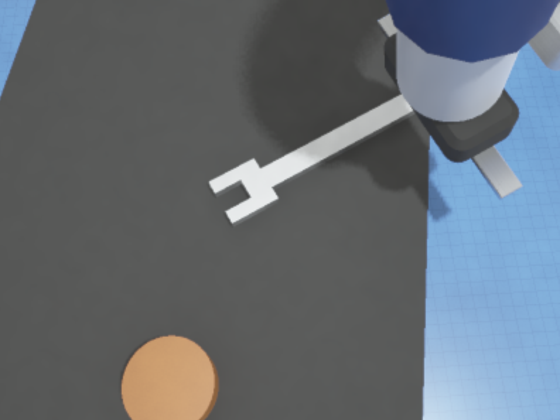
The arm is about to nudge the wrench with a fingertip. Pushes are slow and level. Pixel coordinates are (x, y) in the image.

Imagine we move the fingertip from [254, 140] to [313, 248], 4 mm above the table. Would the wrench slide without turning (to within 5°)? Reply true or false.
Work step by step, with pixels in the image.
In the image, it goes mostly down.
The center of mass is at [324, 149].
The push's line passes left of the center of mass.
Pushing down, left of the center of mass, turns it counterclockwise.
Answer: false
